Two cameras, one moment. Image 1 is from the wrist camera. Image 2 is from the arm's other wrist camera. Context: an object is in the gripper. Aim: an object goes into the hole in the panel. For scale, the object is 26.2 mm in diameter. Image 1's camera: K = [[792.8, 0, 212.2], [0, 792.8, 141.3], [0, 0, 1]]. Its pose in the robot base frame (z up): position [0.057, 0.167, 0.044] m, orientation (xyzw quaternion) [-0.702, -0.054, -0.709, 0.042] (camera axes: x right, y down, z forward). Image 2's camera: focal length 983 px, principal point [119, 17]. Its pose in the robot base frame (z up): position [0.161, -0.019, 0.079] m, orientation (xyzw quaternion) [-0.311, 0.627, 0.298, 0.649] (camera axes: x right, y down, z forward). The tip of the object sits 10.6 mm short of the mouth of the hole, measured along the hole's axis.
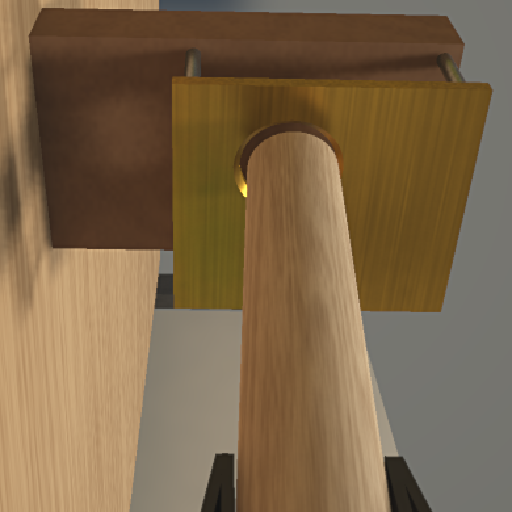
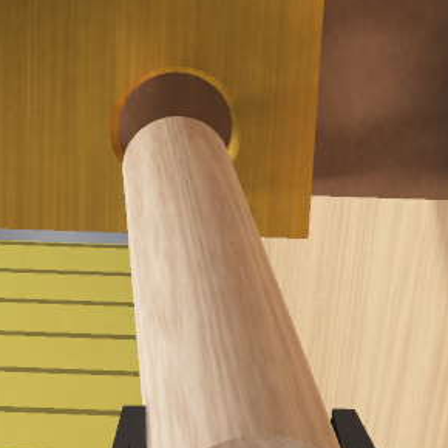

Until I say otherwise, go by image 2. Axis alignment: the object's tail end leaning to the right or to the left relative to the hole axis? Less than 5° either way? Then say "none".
none
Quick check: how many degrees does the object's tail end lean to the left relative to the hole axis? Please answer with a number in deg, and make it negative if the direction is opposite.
-3
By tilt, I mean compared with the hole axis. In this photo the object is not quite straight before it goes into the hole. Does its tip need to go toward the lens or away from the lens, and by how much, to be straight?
Away from the lens, 2°
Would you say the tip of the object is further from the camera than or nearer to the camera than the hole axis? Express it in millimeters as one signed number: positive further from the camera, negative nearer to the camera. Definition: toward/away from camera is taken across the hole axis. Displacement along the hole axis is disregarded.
5.9
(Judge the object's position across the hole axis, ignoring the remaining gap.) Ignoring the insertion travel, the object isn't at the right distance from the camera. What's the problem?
It's too far from the camera.
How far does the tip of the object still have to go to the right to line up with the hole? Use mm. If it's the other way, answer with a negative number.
0.8
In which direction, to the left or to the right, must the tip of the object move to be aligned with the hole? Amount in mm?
0.8 mm right
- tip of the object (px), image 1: [292, 171]
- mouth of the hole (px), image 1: [288, 167]
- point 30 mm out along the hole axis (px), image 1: [297, 229]
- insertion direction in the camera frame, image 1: [0.00, -0.53, 0.85]
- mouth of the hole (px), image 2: [175, 130]
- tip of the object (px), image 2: [176, 167]
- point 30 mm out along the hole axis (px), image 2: [180, 172]
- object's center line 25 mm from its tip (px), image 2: [185, 210]
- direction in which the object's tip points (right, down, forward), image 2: [-0.03, -0.22, 0.97]
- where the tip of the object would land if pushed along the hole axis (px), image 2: [174, 153]
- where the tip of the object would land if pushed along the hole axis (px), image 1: [289, 151]
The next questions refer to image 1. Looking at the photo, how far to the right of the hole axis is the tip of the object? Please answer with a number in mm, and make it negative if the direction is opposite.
1.1
